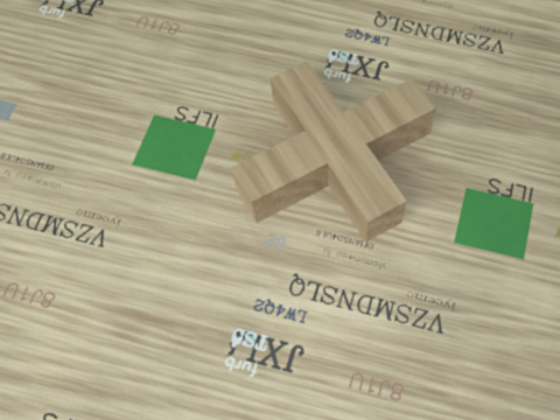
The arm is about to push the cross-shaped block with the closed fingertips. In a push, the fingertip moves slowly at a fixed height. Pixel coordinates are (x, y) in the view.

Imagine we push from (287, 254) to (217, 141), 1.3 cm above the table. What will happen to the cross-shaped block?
It slides, and turns clockwise by about 40° (seen from above).
